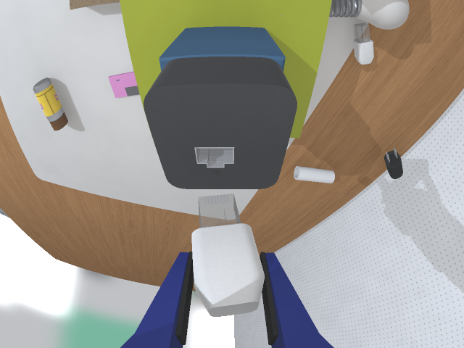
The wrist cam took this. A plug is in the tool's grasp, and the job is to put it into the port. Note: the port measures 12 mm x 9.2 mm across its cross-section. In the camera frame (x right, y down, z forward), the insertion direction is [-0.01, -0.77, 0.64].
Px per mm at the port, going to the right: 3.0
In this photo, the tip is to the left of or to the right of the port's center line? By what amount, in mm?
1 mm right
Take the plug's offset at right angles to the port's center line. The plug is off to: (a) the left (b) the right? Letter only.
b
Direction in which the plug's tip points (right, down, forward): [-0.16, -0.59, 0.79]
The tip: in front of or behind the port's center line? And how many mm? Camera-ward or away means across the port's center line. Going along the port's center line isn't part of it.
10 mm behind
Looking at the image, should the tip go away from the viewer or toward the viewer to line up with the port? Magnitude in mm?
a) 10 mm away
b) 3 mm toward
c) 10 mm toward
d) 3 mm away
c
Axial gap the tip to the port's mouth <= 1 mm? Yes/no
No
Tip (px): (216, 202)
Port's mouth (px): (214, 155)
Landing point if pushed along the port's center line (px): (217, 175)
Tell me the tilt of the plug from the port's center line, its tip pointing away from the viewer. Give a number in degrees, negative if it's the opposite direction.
15
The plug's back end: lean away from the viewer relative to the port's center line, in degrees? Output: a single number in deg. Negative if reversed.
-15
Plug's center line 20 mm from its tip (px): (224, 252)
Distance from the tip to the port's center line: 10 mm
